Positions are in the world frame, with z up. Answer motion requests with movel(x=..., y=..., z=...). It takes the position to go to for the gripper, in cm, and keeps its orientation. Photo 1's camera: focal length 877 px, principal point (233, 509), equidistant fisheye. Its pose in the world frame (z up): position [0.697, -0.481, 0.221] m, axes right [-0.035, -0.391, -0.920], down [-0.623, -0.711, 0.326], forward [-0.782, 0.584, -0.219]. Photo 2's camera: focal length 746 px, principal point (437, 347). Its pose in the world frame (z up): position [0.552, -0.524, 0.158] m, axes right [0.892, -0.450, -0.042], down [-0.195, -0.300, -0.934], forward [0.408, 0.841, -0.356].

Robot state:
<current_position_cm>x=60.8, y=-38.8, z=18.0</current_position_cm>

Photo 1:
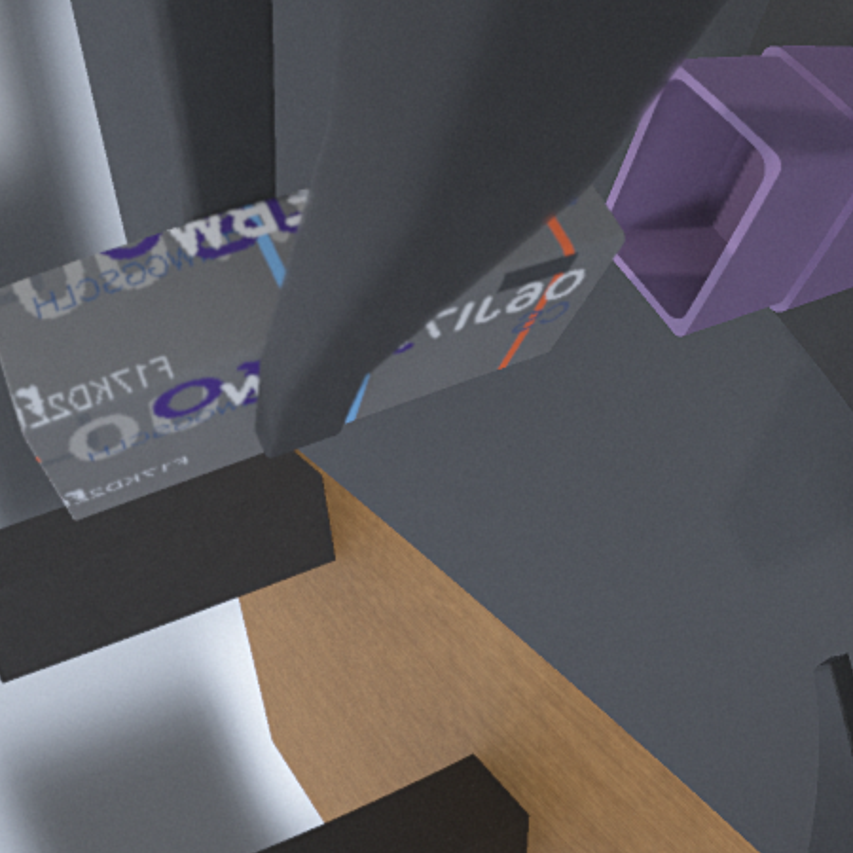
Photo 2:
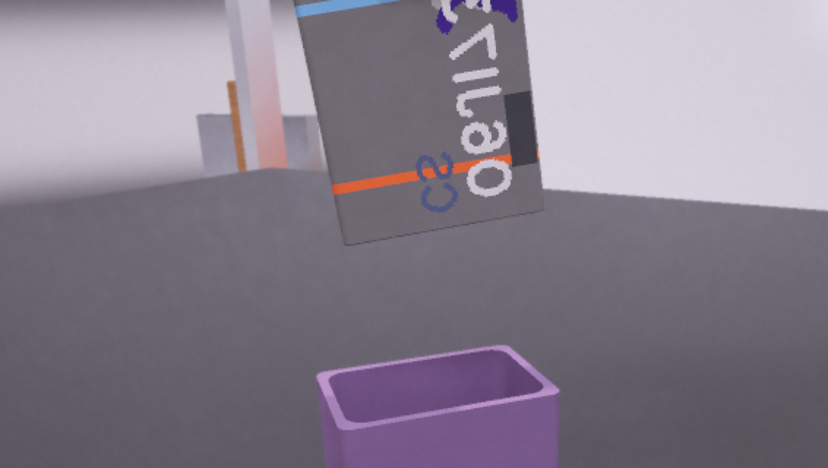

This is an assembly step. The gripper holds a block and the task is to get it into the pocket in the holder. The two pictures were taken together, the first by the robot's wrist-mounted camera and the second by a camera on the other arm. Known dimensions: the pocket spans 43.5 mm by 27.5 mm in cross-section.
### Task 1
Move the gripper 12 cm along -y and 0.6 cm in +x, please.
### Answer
movel(x=61.4, y=-50.8, z=18.0)
